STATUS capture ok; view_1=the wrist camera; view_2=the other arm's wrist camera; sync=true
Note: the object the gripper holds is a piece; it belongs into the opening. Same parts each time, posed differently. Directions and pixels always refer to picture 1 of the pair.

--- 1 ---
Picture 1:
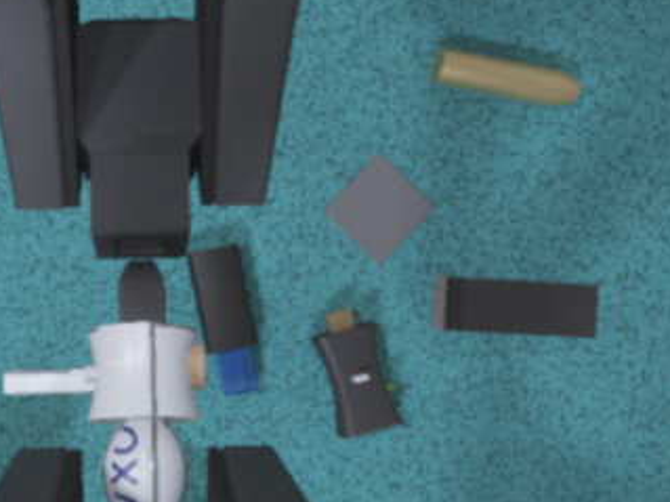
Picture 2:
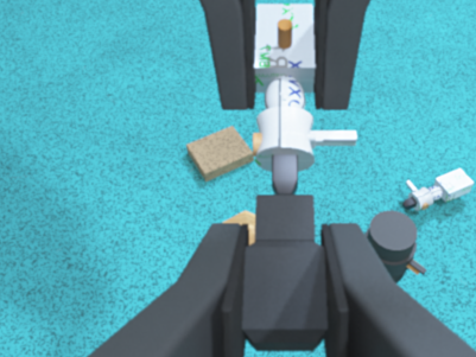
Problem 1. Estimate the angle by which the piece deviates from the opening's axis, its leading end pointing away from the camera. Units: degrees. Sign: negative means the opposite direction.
0
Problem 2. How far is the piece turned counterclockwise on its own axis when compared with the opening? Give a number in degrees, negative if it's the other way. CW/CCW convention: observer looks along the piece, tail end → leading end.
0
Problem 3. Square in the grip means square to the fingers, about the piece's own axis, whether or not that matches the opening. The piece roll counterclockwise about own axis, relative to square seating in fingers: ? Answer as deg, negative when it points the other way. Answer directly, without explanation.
0

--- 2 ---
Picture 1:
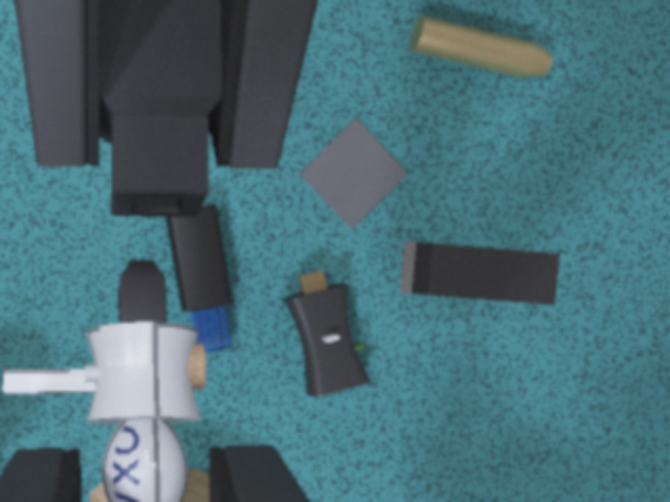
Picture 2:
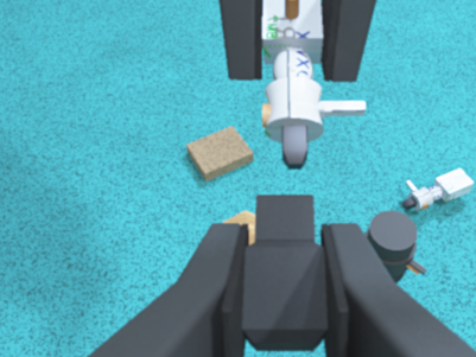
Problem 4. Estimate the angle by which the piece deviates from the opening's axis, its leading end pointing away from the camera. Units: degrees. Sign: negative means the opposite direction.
+3
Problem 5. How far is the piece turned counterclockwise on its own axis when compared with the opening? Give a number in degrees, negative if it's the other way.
0
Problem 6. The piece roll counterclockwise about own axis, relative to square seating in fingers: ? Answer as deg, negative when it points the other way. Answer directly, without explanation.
-3

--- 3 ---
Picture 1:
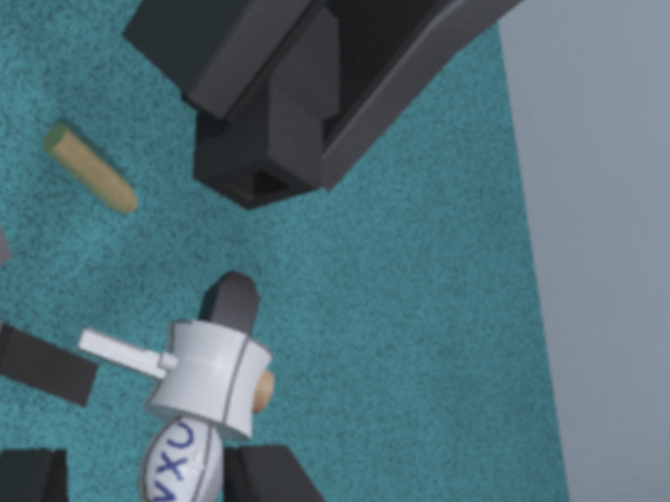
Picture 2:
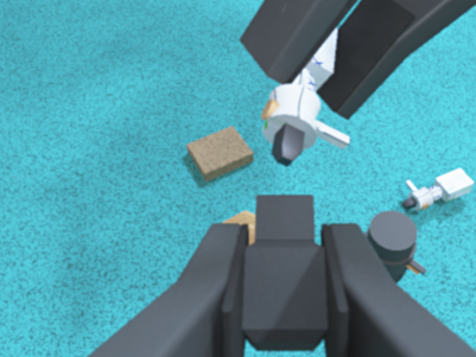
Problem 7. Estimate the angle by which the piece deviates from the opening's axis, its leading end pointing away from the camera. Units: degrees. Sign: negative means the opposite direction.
0
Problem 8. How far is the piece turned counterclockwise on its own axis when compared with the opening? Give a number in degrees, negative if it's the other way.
+29
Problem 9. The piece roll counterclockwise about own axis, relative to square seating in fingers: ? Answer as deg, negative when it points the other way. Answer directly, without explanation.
-18

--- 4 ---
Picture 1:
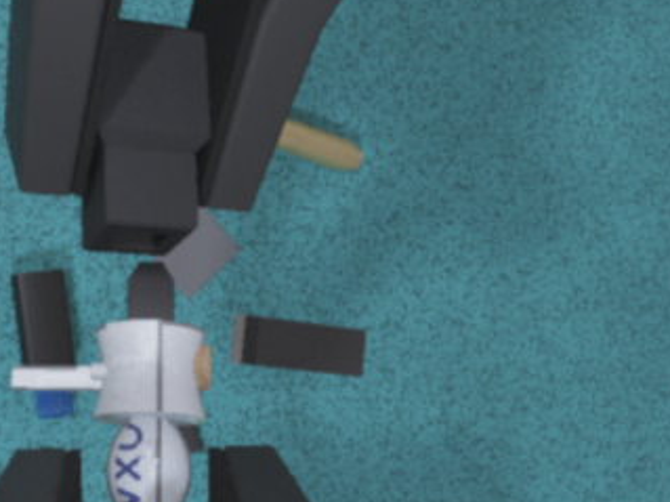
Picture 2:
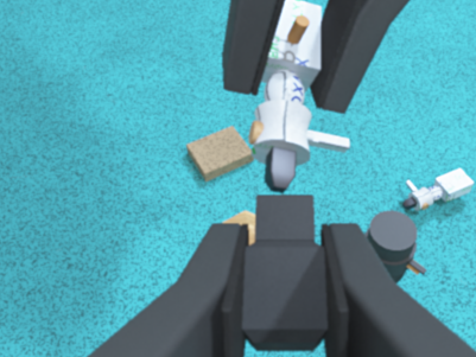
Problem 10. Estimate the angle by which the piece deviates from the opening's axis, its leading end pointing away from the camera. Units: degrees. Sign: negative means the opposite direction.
+1
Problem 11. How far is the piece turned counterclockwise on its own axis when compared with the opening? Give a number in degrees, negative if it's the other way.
+18
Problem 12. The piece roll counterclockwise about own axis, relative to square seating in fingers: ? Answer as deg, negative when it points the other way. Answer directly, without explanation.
0

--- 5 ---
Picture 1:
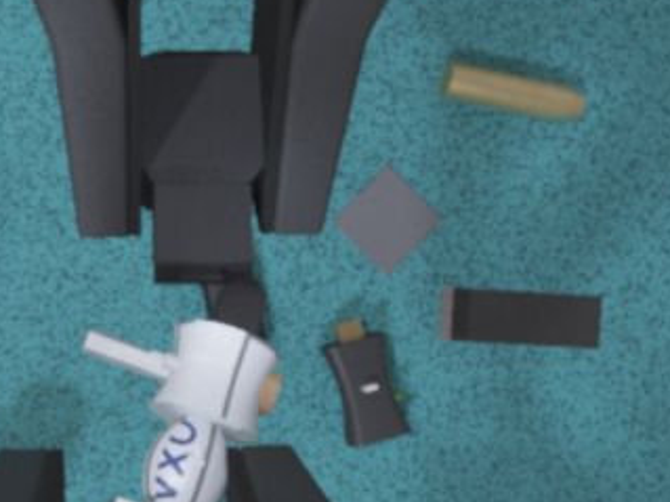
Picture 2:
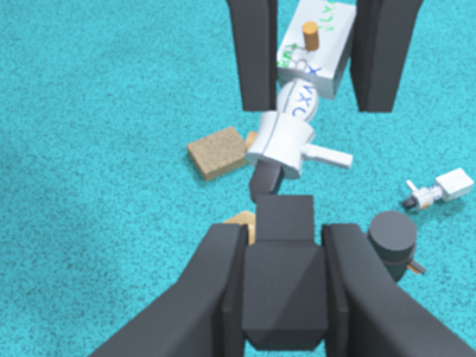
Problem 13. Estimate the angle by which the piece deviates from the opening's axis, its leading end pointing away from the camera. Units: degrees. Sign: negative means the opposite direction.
+10
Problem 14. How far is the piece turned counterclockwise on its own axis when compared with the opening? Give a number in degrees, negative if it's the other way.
-7
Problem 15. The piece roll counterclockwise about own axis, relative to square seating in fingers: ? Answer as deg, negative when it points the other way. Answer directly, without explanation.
-9

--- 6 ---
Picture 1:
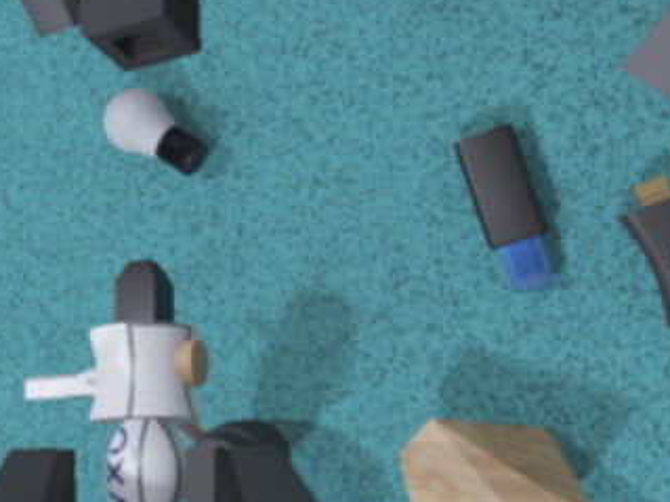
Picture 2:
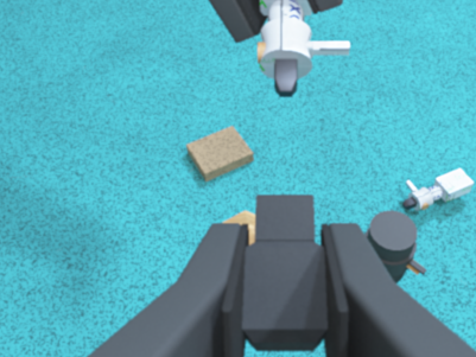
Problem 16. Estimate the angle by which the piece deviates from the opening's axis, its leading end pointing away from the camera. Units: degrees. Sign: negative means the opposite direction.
0
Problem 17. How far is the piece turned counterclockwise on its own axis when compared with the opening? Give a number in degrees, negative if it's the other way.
0
